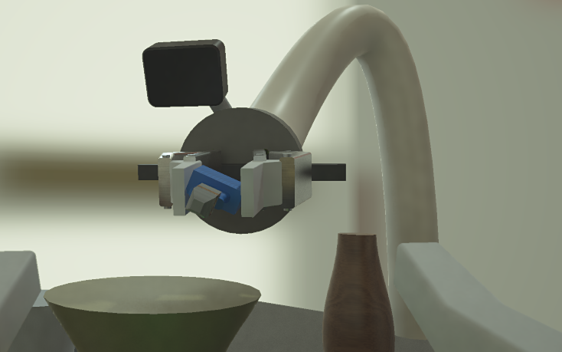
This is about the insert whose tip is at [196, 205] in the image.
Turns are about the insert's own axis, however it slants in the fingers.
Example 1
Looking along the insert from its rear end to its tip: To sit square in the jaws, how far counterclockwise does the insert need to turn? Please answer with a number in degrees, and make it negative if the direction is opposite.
-24

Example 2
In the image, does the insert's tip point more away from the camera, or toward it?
toward

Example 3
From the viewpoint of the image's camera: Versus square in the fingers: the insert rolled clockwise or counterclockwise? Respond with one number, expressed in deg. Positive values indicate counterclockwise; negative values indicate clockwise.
-24

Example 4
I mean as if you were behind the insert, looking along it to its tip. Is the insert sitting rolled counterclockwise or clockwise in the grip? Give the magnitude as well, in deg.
24° counterclockwise

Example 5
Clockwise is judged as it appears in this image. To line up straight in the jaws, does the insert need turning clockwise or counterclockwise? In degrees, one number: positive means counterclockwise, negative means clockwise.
24
